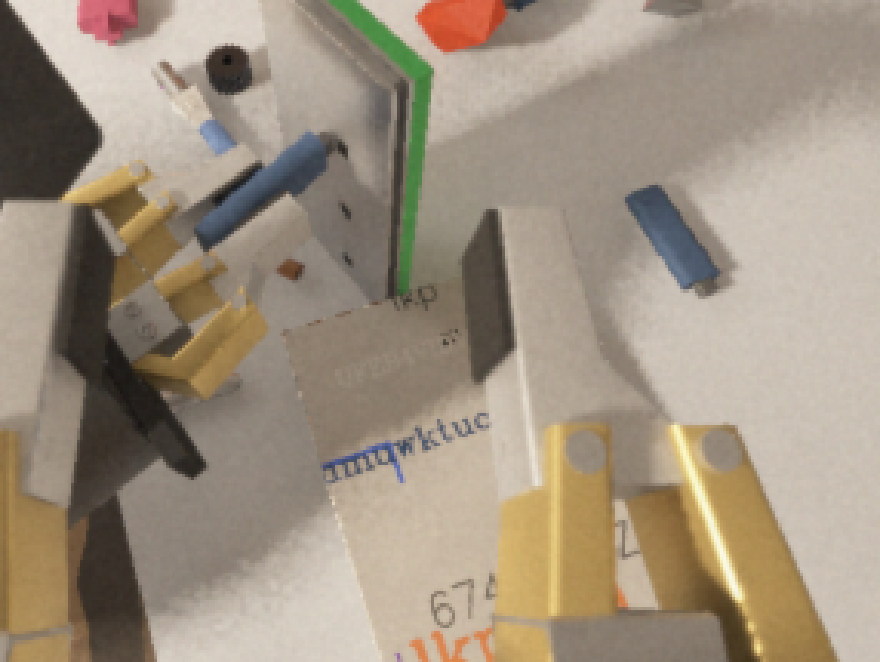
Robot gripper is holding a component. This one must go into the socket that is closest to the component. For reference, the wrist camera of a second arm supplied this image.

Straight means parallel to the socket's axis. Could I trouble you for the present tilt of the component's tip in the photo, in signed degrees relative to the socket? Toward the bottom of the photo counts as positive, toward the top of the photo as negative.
-7°

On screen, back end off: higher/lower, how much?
Lower, 7°

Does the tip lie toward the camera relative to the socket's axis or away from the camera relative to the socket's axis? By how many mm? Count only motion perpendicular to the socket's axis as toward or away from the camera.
Can't tell exactly from this view: somewhere between 7 mm toward and 6 mm away. A closer look or another angle would help.

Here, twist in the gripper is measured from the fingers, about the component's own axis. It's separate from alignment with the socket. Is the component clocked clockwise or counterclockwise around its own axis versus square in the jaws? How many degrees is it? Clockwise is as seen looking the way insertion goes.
Unclear from this view: probably between 33° clockwise and 27° counterclockwise. I'd look again from closer, or from another side.

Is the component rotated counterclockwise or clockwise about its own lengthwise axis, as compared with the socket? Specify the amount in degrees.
Hard to tell from this view: somewhere between 19° clockwise and 40° counterclockwise. A closer look or another angle would help.

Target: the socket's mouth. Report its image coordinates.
(342, 148)

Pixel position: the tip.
(328, 141)

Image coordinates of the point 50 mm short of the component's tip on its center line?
(211, 242)

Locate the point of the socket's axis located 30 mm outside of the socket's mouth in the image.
(265, 199)

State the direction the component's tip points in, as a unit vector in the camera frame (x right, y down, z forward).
[0.69, -0.63, 0.36]

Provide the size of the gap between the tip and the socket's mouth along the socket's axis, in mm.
2 mm

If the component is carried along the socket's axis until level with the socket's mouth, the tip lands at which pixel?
(332, 138)
